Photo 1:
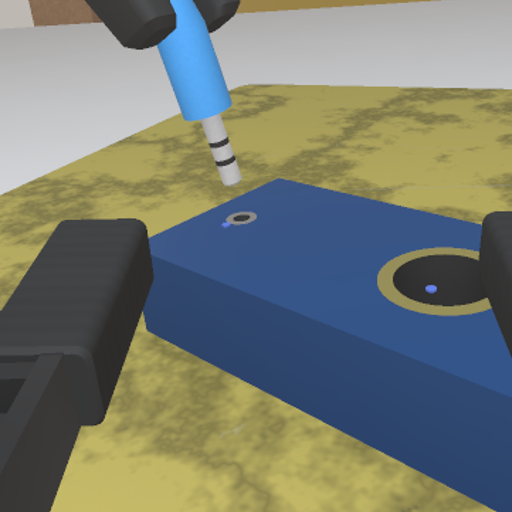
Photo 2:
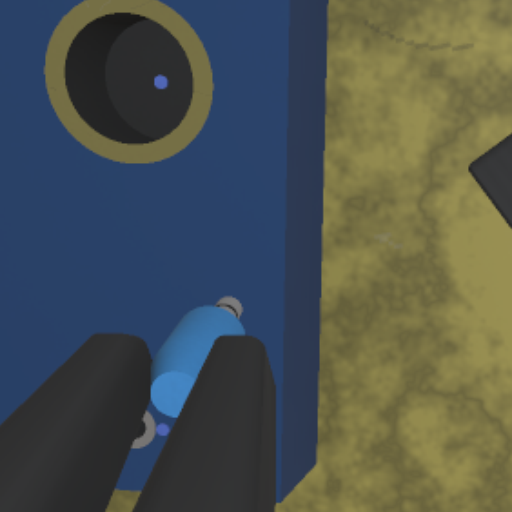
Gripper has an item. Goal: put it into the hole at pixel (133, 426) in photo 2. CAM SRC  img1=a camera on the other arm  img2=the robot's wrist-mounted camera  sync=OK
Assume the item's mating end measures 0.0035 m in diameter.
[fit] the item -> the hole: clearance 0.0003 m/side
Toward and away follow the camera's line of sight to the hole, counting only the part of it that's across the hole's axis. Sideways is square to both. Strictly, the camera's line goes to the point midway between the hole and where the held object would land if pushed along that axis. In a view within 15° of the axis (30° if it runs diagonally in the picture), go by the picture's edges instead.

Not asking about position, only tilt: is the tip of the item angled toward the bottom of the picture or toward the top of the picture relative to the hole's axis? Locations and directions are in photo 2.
Up

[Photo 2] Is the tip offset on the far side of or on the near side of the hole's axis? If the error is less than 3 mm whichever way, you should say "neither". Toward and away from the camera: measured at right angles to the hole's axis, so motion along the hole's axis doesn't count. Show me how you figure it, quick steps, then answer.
Photo 2: tip at x=229, y=307, hole at x=133, y=426
Photo 1: tip at x=233, y=183, hole at x=241, y=218
Let g be the gap along the axis, d the offset away from photo 2's camera, and s the offset downward in photo 2
s ≈ -8.0 mm
In photo 2 it looks -19.6 mm out along the axis: 0.46 g + 0.89 d + 0.04 s = -19.6
In photo 1 it looks 6.4 mm out along the axis: 0.92 g + 0.38 d + 0.1 s = 6.4
Solving: g = 21.3 mm, d = -32.7 mm
=> Near side

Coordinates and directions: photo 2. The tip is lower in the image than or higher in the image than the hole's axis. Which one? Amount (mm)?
Higher, 8.0 mm

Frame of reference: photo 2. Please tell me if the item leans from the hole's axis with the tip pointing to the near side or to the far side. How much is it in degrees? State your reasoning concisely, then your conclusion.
Tip at x=229, y=307
30 mm back along its center line: x=185, y=379
If it were straight, that would be at x=142, y=351
The difference has a component of 18.3 px to the near side
At about 8.15 px/mm, that's 18.3 / 8.15 = 2.2 mm
Its back end leans asin(2.2 / 30) = 4° that way, so its tip points to the far side
=> Far side, 4°
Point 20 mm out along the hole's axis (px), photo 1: x=230, y=137
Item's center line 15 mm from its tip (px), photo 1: x=206, y=105
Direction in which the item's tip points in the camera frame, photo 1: [0.26, 0.88, 0.39]
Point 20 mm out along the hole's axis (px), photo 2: x=76, y=463
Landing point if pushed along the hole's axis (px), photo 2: x=275, y=284
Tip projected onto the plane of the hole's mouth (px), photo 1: x=247, y=287

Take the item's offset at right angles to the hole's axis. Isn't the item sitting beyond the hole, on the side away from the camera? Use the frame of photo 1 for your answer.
No

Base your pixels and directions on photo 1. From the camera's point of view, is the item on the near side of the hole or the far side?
The near side.
